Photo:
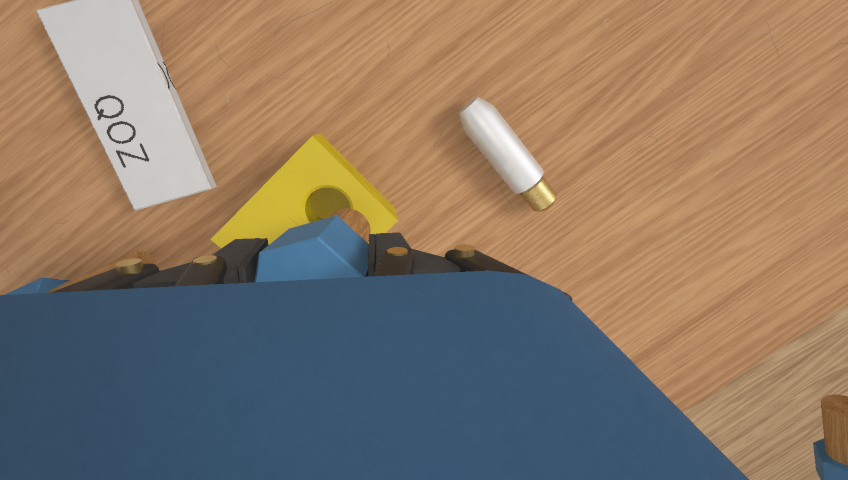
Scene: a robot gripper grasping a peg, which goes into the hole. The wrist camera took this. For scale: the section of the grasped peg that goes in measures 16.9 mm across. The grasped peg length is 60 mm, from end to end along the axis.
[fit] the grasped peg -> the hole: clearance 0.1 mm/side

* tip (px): x=347, y=230
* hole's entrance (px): x=327, y=210
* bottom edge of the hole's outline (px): x=329, y=232
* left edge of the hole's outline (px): x=304, y=210
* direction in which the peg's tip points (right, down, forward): [-0.01, -0.27, 0.96]
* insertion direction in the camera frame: [-0.11, -0.28, 0.95]
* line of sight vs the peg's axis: 17.0°
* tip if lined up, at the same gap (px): x=325, y=214
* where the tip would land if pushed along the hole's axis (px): x=348, y=226
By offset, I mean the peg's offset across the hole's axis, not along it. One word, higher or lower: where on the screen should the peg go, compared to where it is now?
higher
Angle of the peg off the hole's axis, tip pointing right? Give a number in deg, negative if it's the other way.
5.6
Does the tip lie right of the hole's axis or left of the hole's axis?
right
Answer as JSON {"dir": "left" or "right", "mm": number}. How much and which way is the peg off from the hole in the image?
{"dir": "right", "mm": 7.6}
